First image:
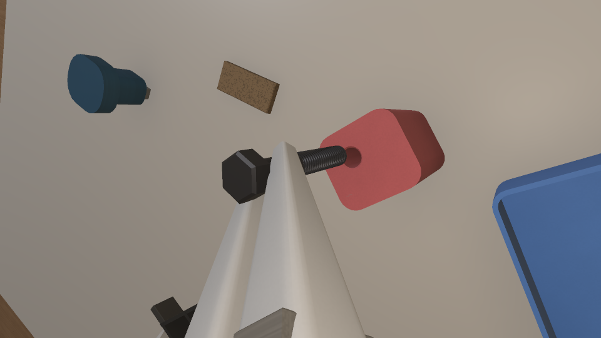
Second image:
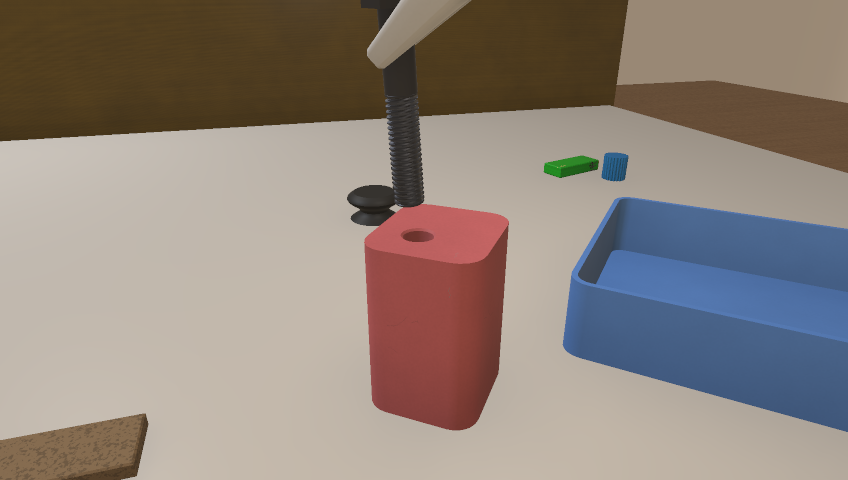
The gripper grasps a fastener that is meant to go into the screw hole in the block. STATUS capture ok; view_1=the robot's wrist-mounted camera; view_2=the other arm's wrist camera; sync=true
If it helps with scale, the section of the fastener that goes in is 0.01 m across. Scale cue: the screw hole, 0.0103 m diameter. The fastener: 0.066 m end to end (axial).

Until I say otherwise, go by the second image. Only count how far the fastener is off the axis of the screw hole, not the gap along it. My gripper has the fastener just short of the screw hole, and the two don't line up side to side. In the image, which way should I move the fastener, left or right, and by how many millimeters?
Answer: Right, 3 mm
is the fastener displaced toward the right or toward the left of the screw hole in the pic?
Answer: toward the left
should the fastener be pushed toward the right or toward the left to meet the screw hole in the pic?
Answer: toward the right
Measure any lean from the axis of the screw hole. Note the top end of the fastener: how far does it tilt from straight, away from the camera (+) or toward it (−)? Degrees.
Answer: -4.6°
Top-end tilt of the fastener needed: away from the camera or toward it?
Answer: The top end needs tilting 4.6° away from the camera.
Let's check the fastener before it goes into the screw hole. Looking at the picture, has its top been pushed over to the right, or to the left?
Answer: Left
